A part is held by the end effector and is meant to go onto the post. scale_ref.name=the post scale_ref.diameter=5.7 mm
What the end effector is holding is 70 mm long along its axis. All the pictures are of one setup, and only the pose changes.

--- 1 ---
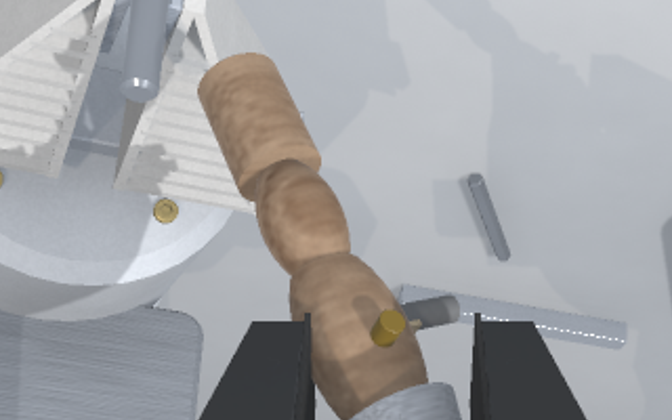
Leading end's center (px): (237, 81)
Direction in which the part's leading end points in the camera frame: [-0.41, -0.75, 0.52]

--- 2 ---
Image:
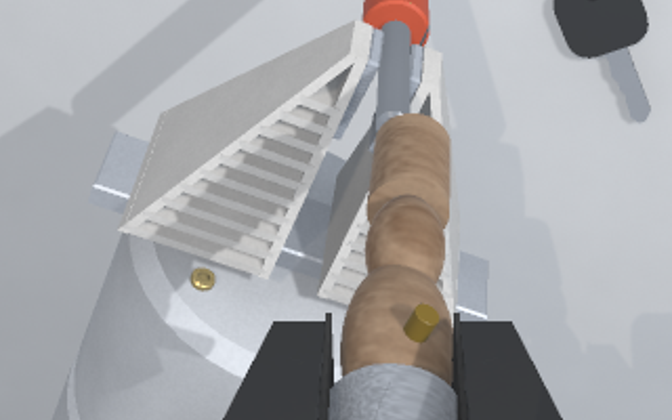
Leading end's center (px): (412, 144)
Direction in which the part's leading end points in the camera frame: [0.06, -0.56, 0.83]

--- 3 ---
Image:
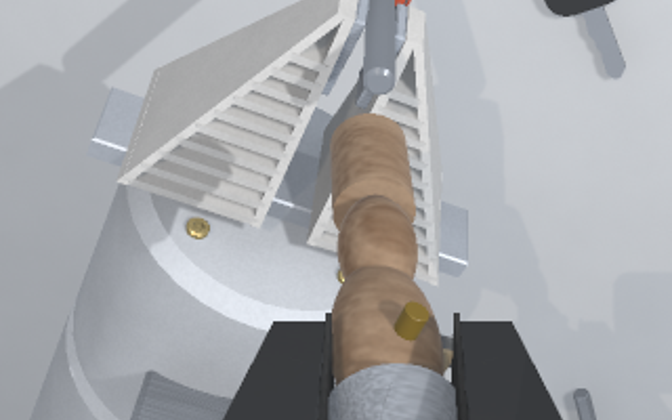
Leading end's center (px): (368, 144)
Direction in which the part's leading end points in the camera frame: [-0.07, -0.56, 0.83]

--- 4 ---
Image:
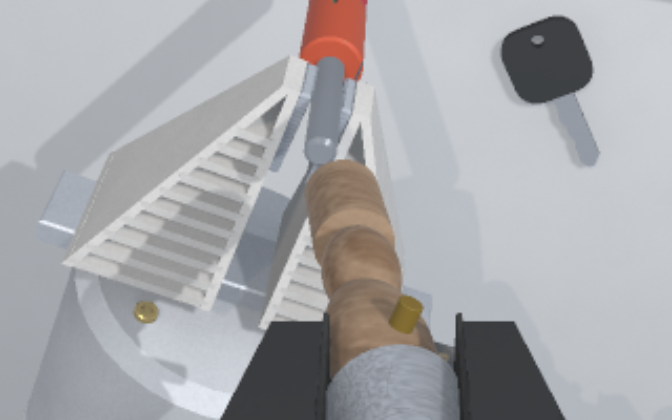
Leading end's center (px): (341, 192)
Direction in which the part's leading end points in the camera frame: [-0.15, -0.39, 0.91]

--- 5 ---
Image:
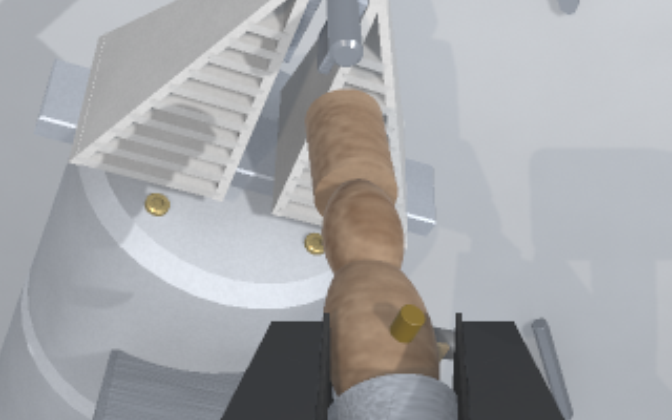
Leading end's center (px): (343, 118)
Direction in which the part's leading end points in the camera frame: [-0.14, -0.64, 0.76]

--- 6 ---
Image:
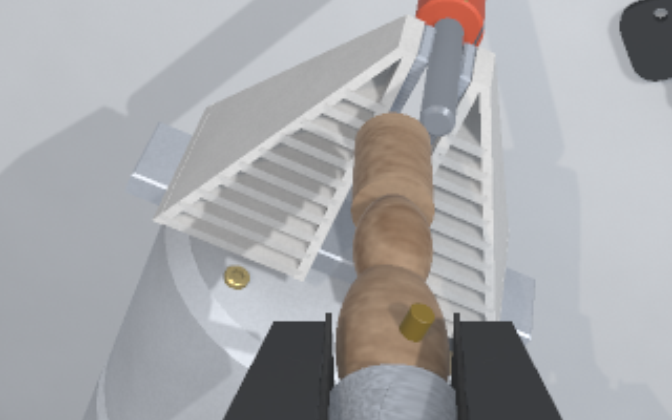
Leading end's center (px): (392, 143)
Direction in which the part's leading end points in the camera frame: [0.00, -0.56, 0.83]

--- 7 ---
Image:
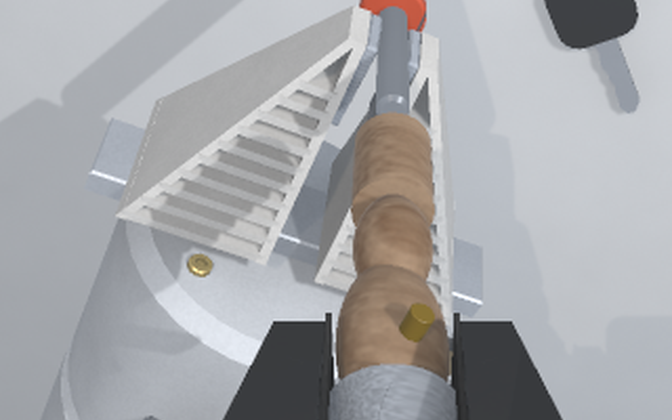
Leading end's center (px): (392, 143)
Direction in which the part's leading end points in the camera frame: [0.00, -0.56, 0.83]

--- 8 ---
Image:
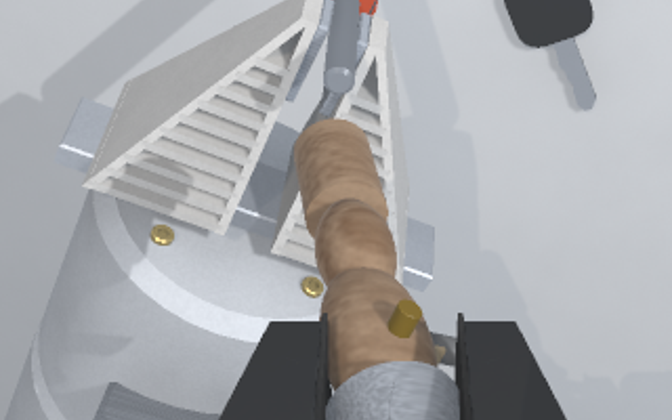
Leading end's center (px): (331, 150)
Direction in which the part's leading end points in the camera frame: [-0.18, -0.54, 0.82]
